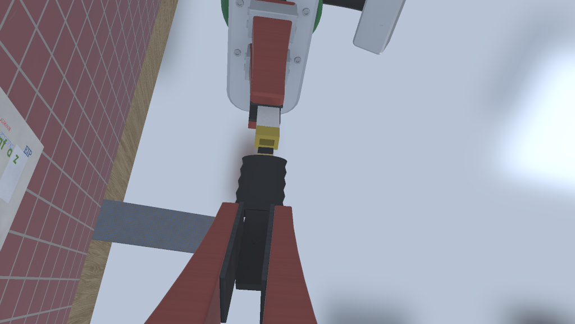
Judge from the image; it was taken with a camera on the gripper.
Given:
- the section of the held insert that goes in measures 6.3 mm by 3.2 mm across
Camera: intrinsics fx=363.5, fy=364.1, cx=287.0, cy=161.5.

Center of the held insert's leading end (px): (265, 149)
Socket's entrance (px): (266, 142)
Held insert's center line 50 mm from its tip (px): (252, 259)
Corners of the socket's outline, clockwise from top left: (259, 138), (274, 140), (273, 146), (259, 144)
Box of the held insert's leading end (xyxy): [258, 146, 273, 153]
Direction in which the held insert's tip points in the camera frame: [0.04, -0.72, 0.69]
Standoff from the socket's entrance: 11.3 mm
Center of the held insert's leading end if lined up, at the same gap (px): (266, 159)
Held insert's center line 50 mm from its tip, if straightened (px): (261, 252)
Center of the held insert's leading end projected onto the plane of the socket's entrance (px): (266, 133)

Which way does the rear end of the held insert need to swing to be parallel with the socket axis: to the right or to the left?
Right

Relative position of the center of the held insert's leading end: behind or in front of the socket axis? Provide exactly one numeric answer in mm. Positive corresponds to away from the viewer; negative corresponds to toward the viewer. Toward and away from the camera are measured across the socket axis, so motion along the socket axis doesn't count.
-4.9

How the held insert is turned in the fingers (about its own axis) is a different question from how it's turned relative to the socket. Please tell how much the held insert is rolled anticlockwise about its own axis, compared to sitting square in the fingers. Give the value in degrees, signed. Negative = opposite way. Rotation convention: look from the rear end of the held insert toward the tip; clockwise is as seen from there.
0

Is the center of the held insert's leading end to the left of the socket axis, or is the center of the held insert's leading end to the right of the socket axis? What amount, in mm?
Left, 0.2 mm

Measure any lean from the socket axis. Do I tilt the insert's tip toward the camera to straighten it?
No.
